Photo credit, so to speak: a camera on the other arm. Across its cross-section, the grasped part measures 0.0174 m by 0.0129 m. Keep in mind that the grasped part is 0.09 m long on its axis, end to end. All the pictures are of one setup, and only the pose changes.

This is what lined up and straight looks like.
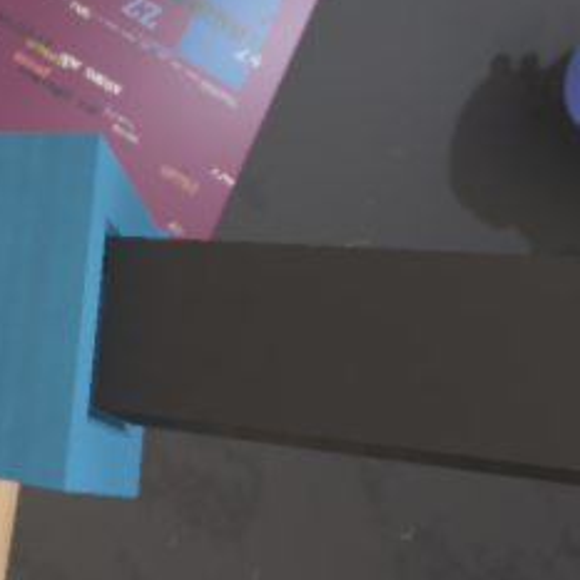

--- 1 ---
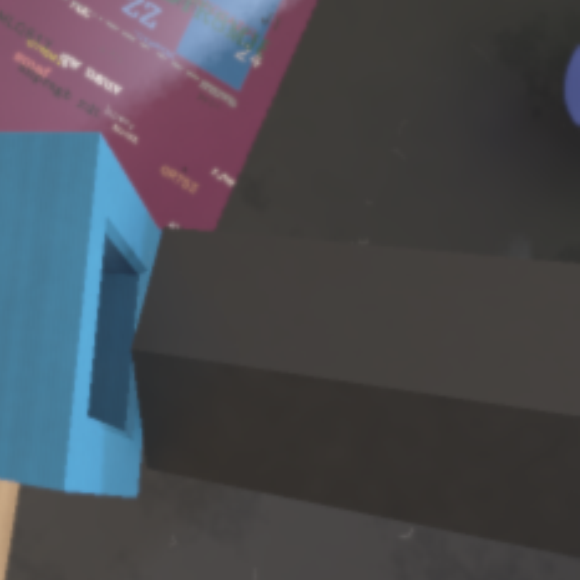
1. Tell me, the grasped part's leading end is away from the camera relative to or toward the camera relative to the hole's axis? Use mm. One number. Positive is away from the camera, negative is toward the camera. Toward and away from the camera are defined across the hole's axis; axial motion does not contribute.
5.7
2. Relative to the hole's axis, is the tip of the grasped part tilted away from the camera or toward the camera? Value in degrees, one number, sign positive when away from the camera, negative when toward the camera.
1
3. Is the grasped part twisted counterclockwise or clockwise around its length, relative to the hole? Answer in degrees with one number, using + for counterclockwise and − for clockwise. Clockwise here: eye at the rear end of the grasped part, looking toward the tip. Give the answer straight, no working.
-29
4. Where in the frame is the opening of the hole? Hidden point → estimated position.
(120, 337)

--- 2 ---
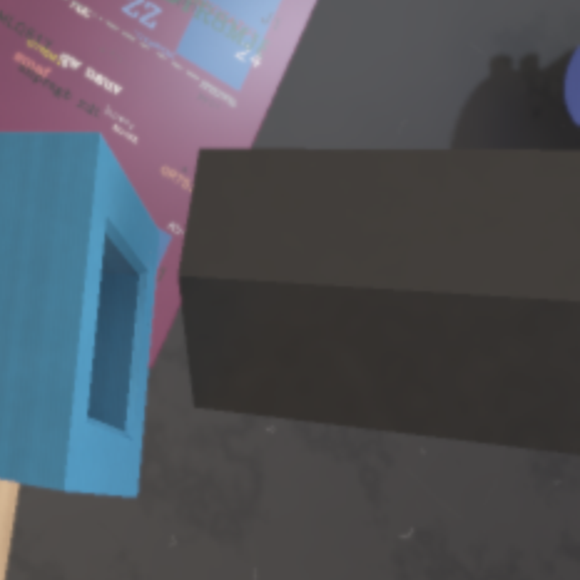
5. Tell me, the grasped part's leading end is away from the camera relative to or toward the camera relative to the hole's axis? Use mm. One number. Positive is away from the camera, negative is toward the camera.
1.8
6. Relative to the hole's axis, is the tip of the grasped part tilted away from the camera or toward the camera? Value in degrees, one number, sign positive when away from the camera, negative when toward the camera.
0
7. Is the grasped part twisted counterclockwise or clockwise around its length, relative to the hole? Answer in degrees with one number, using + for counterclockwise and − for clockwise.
-27
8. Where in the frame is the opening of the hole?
(120, 337)

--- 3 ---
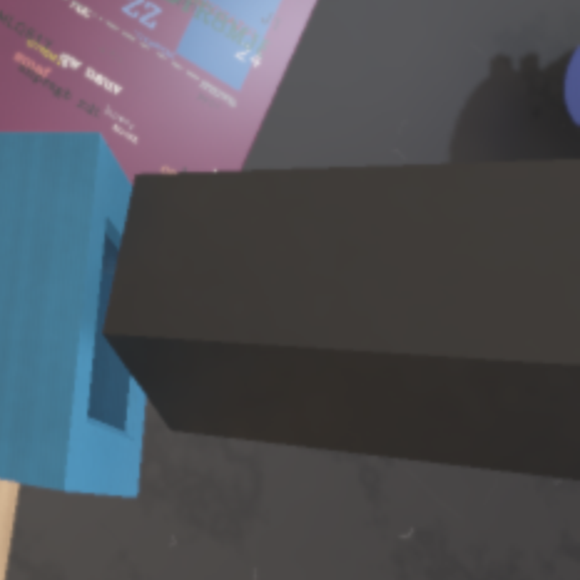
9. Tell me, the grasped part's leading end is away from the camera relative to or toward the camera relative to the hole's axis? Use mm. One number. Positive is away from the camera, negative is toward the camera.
-4.8
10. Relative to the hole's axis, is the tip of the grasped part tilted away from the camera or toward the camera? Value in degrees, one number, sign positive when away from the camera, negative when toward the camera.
9
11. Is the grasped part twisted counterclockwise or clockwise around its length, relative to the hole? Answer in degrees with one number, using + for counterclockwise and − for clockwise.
-17
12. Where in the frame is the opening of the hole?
(120, 337)
